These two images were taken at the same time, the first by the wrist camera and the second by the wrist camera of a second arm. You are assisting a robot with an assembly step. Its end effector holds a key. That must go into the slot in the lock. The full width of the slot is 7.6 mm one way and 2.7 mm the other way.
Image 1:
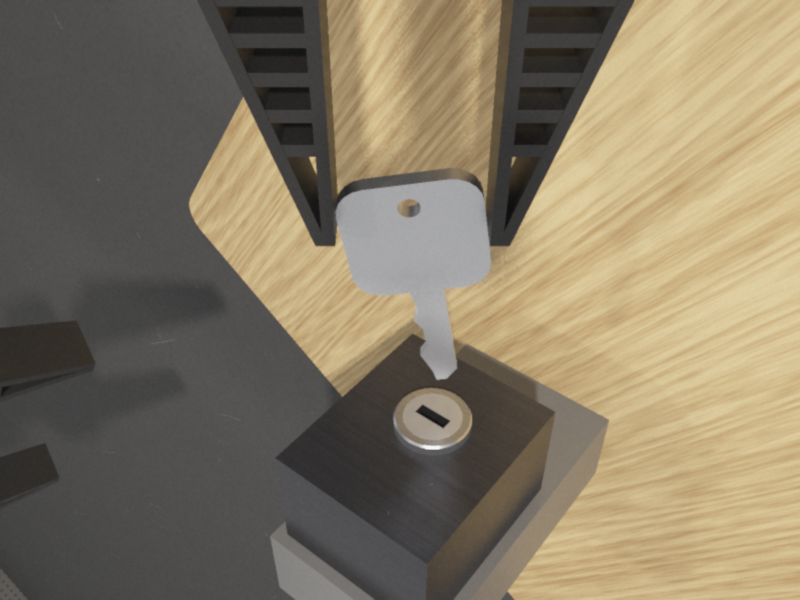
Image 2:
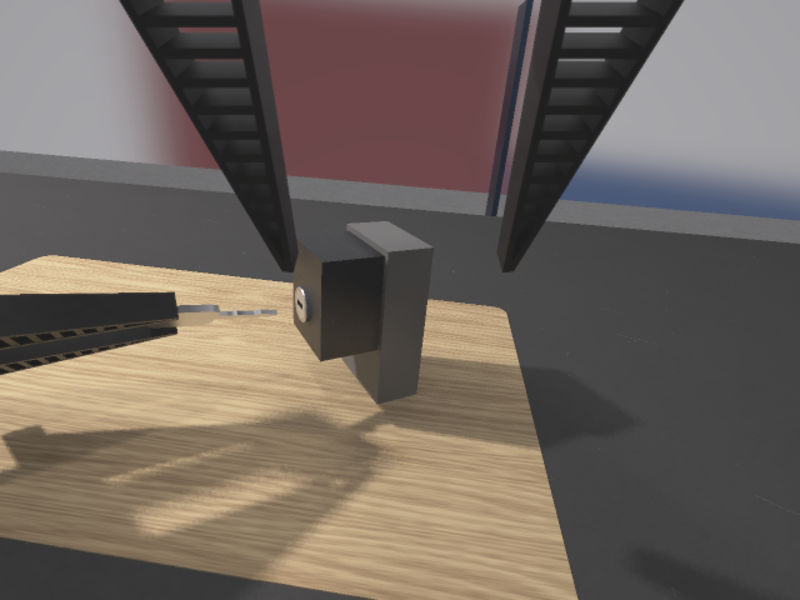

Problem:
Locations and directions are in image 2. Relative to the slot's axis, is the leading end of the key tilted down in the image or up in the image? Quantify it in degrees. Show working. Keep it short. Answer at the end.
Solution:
Leading end at [276, 312]
30 mm back along its center line: [207, 315]
If it were straight, that would be at [206, 322]
The difference has a component of 6.9 px up in the image
At about 2.36 px/mm, that's 6.9 / 2.36 = 2.9 mm
Its rear end leans asin(2.9 / 30) = 6° that way, so its leading end points down in the image
Final answer: Down, 6°

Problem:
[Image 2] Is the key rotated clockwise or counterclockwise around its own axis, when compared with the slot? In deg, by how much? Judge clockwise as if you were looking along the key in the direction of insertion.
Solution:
Counterclockwise, 38°

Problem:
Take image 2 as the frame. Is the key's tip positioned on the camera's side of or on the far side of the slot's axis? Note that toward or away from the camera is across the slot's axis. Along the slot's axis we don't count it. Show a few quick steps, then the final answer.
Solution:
Image 2: leading end at [276, 312], slot at [300, 304]
Image 1: leading end at [441, 375], slot at [432, 416]
Let g be the gap along the axis, d the offset away from image 2's camera, and s the offset downward in image 2
s ≈ 2.0 mm
In image 2 it looks 11.1 mm out along the axis: 0.96 g + 0.28 d = 11.1
In image 1 it looks 1.5 mm across the axis (right is positive): 0.99 d + 0.14 s = 1.5
Solving: g = 11.2 mm, d = 1.2 mm
Final answer: Far side

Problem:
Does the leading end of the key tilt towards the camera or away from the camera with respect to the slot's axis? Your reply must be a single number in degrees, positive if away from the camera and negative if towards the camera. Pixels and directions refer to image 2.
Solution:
8
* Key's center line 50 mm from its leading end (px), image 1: [406, 189]
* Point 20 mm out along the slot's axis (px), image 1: [435, 351]
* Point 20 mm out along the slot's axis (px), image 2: [256, 310]
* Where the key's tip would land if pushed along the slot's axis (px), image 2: [300, 309]
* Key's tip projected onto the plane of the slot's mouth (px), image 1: [439, 410]
